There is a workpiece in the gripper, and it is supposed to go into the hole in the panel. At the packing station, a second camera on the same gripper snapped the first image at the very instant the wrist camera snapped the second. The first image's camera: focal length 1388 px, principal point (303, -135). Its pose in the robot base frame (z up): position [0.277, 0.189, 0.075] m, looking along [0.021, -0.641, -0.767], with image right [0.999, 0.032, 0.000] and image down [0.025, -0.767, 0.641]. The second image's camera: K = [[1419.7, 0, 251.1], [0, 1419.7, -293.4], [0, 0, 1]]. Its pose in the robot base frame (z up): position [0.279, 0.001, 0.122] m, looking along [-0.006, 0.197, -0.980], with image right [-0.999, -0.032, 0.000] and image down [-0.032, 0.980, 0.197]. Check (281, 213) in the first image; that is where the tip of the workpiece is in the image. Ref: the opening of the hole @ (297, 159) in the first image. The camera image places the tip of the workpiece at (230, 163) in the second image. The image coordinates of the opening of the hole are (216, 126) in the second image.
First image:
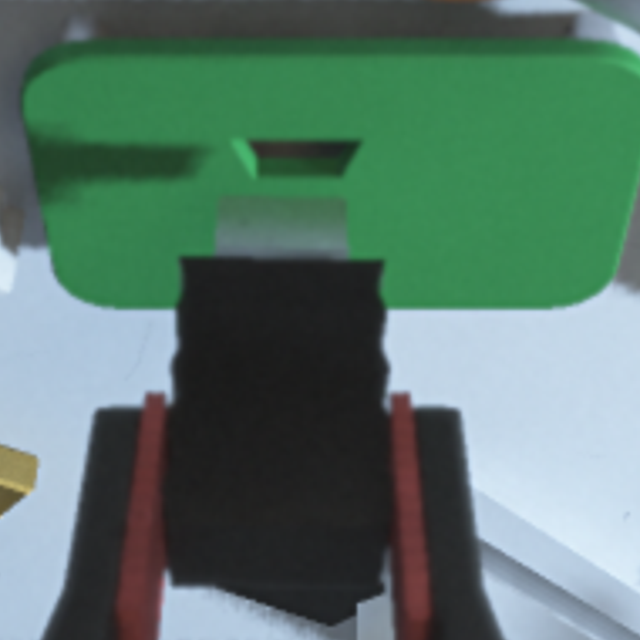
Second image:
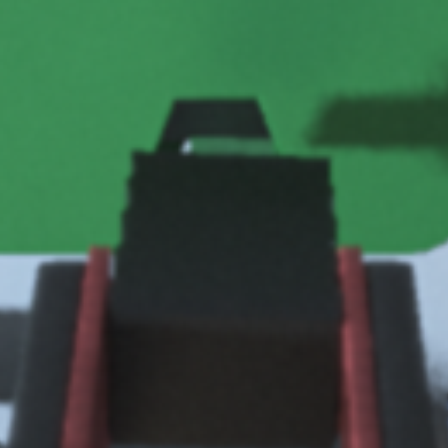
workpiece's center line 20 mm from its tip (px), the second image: (227, 281)
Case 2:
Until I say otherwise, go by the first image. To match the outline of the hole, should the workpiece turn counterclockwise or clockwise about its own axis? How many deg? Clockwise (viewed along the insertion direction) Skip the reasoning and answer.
counterclockwise, 2°
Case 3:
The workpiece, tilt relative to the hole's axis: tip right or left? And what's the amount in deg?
0°
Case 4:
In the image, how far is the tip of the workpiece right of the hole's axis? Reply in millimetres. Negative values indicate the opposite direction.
-1.5
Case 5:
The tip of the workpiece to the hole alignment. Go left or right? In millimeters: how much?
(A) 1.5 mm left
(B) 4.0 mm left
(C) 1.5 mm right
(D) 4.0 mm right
C
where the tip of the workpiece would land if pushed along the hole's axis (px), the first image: (282, 157)
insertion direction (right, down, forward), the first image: [0.00, -0.64, 0.77]
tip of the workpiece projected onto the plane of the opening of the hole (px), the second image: (231, 129)
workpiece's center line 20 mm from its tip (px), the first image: (278, 403)
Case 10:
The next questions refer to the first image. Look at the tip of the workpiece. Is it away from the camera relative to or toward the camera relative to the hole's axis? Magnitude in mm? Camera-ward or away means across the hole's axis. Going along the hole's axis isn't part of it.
toward, 0.4 mm
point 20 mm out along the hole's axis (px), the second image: (211, 232)
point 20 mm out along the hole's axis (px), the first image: (296, 334)
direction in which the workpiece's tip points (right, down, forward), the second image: [0.00, -0.20, 0.98]
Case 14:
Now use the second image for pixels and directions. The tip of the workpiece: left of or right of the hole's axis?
right
